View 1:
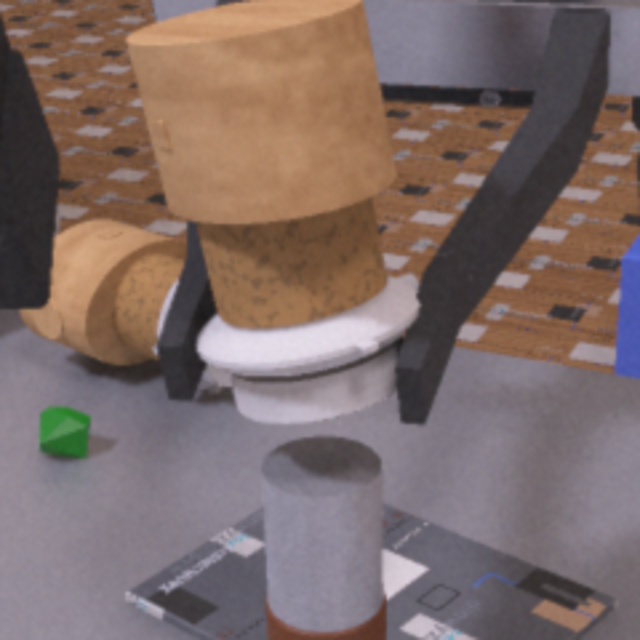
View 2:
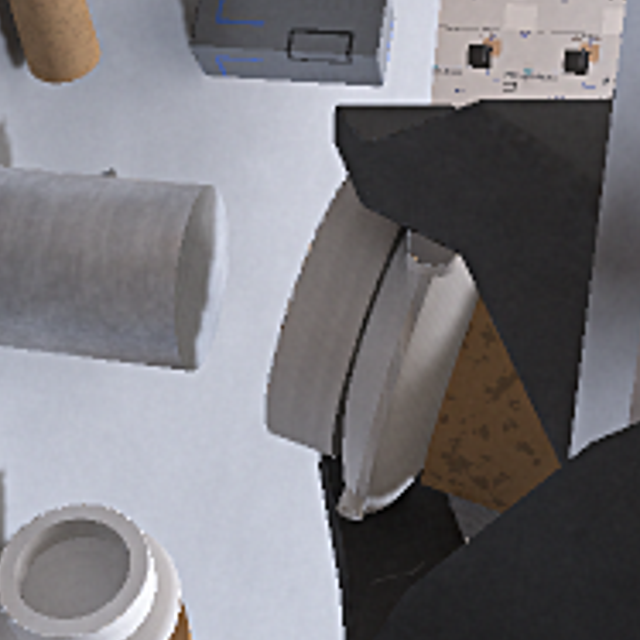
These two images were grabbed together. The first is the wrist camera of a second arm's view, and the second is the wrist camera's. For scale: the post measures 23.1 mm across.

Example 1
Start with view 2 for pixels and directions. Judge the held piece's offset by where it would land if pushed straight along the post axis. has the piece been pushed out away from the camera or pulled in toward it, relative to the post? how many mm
pulled in toward the camera, 3 mm
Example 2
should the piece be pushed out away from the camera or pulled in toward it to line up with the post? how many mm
pushed out away from the camera, 3 mm
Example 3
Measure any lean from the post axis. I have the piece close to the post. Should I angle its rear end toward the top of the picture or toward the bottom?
Top
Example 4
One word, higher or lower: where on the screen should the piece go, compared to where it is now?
higher
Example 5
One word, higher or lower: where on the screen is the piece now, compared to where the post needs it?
lower
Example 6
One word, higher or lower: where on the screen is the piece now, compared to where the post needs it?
lower
